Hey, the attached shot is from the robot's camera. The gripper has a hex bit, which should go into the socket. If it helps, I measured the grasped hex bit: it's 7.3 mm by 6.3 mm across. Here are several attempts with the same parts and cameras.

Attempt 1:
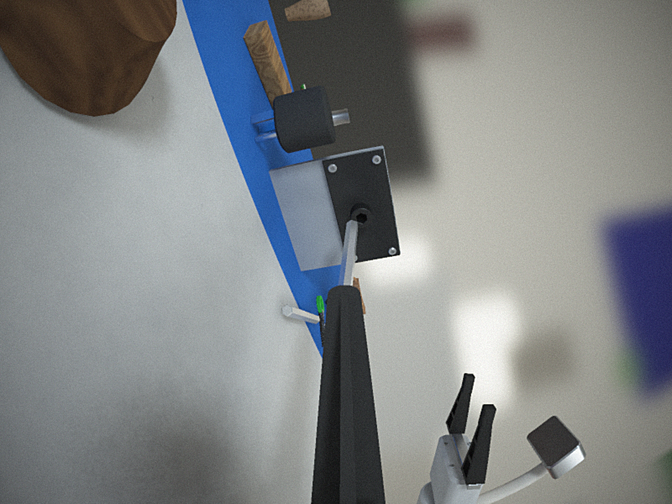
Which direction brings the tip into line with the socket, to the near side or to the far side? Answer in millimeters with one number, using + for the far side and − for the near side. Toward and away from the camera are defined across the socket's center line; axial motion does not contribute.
2.3
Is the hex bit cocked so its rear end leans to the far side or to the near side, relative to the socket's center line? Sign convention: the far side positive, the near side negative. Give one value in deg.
11
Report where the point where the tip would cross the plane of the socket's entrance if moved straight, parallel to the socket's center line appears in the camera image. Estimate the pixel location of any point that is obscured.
(352, 215)

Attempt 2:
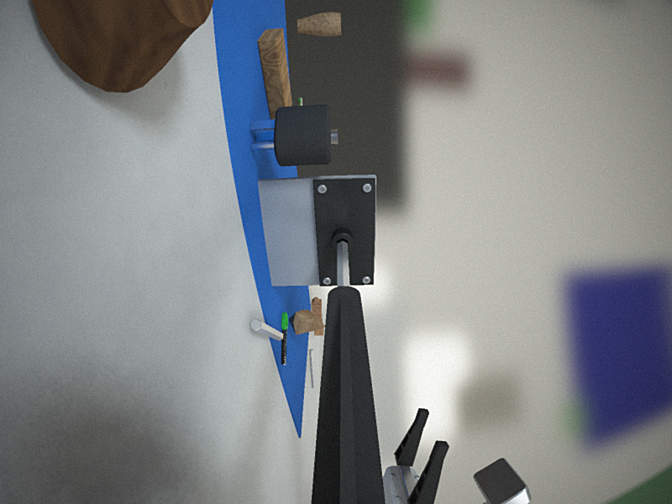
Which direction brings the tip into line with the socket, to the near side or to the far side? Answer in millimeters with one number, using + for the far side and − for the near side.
0.0
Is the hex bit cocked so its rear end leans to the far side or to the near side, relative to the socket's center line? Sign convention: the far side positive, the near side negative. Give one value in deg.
0
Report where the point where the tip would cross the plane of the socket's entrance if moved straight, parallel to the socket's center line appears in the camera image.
(342, 243)

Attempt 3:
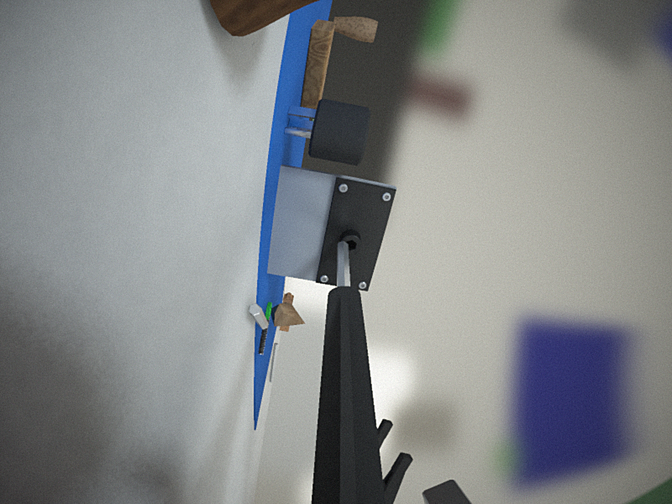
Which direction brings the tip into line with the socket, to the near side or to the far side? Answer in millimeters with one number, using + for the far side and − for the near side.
2.1
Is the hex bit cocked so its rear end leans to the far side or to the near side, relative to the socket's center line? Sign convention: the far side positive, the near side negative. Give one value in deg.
1
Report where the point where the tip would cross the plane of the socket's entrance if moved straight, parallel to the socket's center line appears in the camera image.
(342, 243)

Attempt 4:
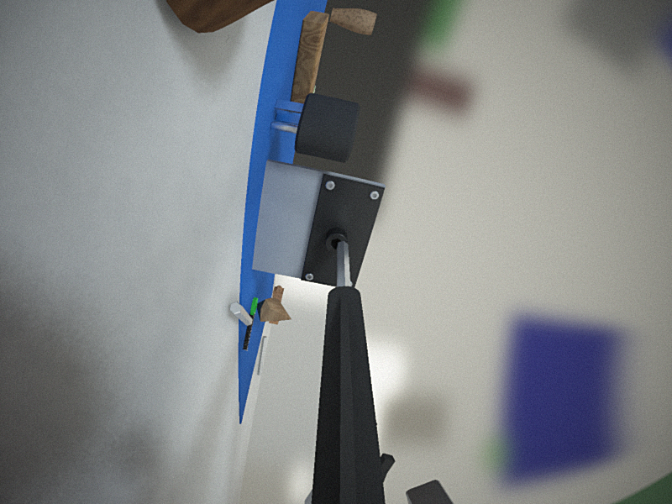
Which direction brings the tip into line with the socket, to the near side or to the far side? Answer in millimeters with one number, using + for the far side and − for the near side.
-1.1
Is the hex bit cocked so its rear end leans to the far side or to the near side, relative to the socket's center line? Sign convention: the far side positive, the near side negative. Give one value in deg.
-1
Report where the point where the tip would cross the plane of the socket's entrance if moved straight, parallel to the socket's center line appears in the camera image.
(342, 245)

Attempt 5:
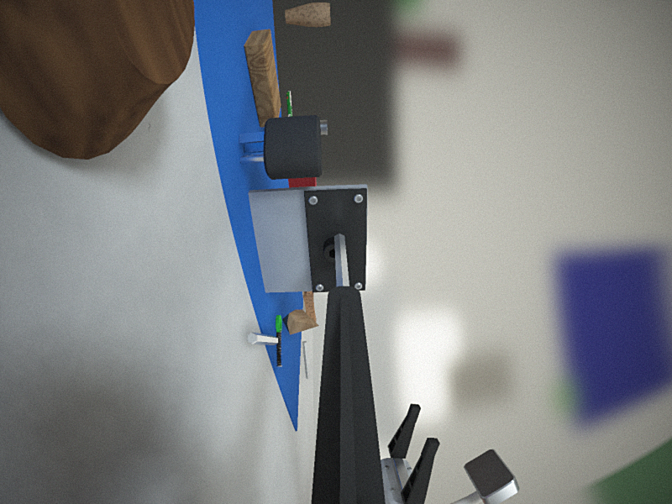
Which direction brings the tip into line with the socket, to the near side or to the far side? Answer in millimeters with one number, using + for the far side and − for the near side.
12.0
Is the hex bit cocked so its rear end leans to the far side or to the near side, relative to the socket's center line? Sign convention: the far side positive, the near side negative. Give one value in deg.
1
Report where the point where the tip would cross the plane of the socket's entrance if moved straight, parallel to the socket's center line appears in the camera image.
(339, 237)

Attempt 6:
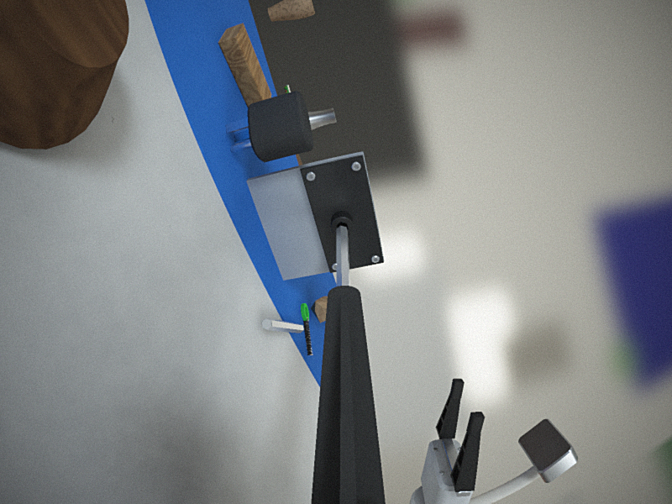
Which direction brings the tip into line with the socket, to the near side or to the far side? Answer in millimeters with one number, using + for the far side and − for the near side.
0.0
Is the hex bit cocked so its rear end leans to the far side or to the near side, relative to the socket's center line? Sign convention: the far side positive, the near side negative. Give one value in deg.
6
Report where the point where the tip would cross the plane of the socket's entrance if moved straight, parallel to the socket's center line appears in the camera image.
(341, 227)
